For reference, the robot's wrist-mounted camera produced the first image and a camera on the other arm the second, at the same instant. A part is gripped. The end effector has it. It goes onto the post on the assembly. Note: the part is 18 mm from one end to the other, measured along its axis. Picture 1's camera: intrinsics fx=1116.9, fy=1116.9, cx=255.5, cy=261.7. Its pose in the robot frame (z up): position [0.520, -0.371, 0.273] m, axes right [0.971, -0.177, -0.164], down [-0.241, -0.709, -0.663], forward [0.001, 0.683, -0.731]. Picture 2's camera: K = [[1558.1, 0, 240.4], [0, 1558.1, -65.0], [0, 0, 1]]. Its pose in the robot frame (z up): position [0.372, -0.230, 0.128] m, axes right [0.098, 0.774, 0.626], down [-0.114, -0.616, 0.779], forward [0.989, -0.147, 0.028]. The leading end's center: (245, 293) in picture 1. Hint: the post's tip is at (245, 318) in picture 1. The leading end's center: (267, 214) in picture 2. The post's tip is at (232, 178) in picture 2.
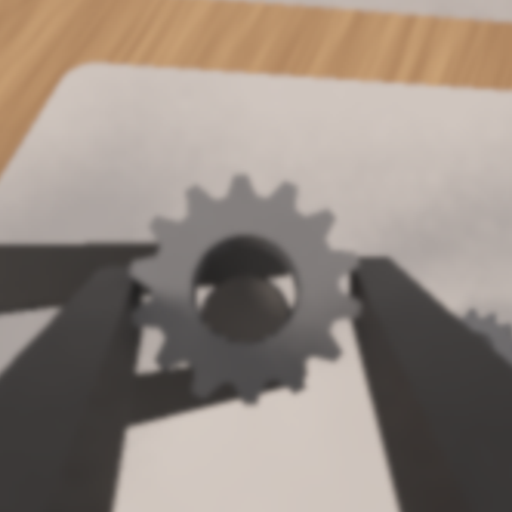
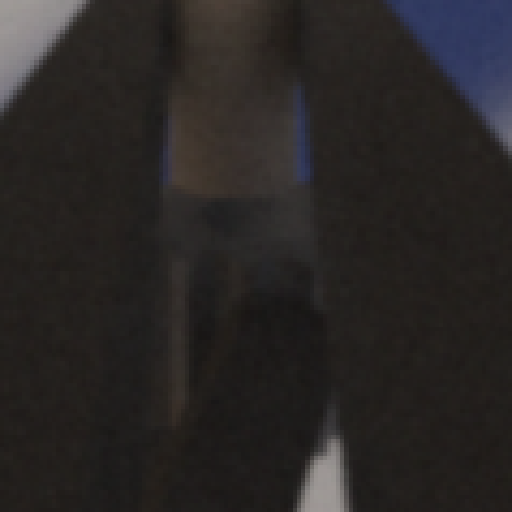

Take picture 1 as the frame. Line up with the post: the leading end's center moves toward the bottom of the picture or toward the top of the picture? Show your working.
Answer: Leading end at (245, 293), post at (245, 318)
Gap along the axis ≈ 3.7 mm
Pushed straight on, it lands at (245, 294)
Its miss has a component of 23.7 px toward the top of the picture
Scale that way ≈ 6.94 px/mm
Offset = 23.7 / 6.94 = 3.4 mm
Final answer: down

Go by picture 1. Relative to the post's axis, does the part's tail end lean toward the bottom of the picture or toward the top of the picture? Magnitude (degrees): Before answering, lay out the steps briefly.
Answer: Leading end at (245, 293)
10 mm back along its center line: (245, 291)
If it were straight, that would be at (245, 291)
The difference has a component of 0.0 px toward the top of the picture
At about 7.58 px/mm, that's 0.0 / 7.58 = 0.0 mm
Its tail end leans asin(0.0 / 10) = 0° that way
Final answer: 0°

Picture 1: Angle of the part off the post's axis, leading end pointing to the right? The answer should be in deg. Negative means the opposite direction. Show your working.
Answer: Leading end at (245, 293)
10 mm back along its center line: (245, 291)
If it were straight, that would be at (245, 291)
The difference has a component of 0.0 px to the left
At about 7.58 px/mm, that's 0.0 / 7.58 = 0.0 mm
Its tail end leans asin(0.0 / 10) = 0° that way
Final answer: 0
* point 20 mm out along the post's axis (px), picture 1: (244, 316)
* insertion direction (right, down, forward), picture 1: [-0.01, 0.06, 1.00]
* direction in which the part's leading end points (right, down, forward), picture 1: [-0.01, 0.06, 1.00]
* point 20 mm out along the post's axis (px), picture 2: (230, 378)
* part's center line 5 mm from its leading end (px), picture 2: (266, 264)
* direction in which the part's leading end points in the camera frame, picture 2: [0.01, -0.99, -0.14]
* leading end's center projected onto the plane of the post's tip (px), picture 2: (267, 177)
